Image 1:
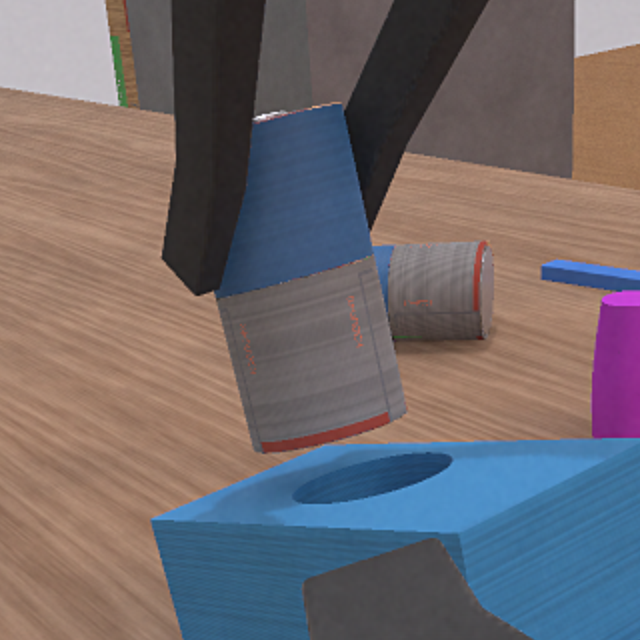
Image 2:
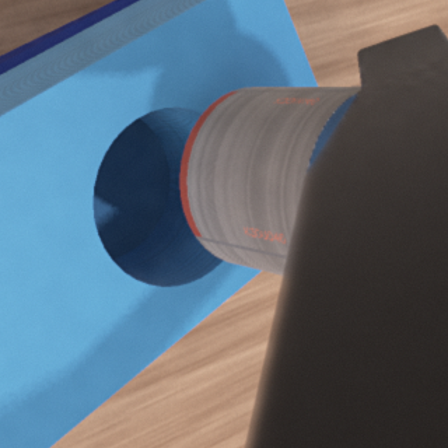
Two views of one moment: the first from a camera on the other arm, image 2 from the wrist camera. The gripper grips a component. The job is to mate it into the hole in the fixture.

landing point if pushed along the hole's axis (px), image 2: (224, 172)
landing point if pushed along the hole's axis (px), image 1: (339, 475)
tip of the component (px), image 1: (330, 431)
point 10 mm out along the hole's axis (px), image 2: (206, 203)
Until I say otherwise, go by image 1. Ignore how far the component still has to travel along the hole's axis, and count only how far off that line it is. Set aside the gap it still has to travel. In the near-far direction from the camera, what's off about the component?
It's too far from the camera.
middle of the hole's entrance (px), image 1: (371, 477)
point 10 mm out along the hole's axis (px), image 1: (361, 430)
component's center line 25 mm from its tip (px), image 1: (302, 311)
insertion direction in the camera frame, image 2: [-0.65, -0.09, 0.75]
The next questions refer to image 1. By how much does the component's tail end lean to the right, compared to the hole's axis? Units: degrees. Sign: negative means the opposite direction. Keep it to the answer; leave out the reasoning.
-1
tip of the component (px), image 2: (253, 176)
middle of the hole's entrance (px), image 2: (176, 197)
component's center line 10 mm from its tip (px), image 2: (288, 180)
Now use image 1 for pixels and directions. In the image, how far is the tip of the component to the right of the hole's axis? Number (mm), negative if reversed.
-6.3
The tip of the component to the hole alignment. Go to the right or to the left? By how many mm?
right, 6.3 mm
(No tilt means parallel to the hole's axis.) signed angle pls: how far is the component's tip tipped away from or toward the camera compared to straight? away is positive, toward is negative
-2°
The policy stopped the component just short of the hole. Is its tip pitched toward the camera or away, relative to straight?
Its tip is pitched toward the camera.
